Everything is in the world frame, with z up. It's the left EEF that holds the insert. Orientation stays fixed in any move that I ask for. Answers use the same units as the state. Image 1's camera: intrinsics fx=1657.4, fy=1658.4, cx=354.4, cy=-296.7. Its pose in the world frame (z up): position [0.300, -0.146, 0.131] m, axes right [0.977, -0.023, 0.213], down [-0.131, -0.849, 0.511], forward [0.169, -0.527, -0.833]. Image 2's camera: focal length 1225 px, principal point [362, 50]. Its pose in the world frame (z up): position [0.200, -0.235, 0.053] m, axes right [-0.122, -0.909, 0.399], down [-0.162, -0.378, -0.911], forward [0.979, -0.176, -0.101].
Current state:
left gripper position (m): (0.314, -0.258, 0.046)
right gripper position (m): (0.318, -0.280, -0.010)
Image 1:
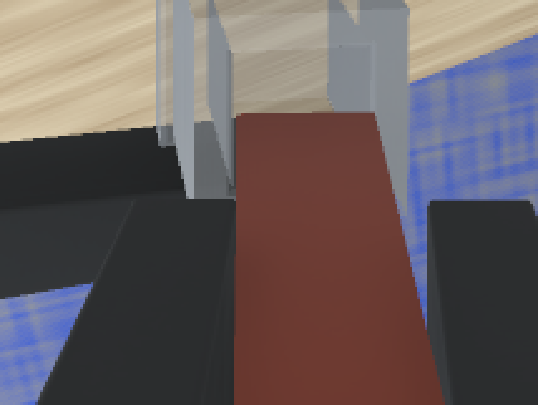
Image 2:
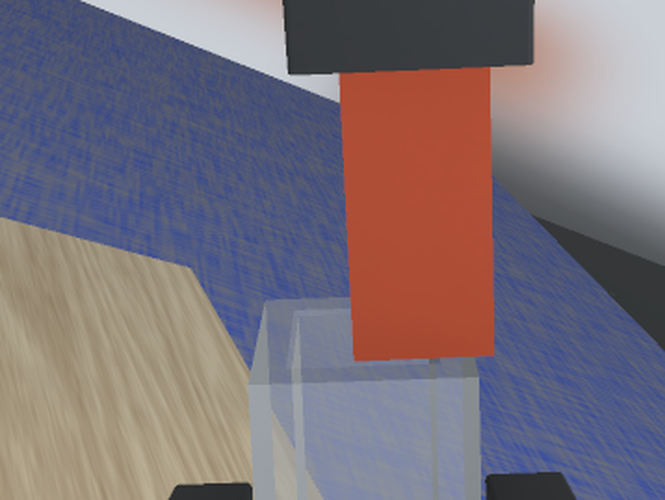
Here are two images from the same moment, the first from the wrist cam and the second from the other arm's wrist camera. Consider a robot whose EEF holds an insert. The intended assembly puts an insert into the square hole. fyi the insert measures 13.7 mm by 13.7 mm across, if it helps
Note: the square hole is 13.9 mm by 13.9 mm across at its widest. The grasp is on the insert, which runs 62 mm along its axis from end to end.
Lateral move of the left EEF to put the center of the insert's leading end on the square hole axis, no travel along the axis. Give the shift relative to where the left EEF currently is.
(0.001, 0.005, -0.003)
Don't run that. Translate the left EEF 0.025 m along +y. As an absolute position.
(0.314, -0.233, 0.046)
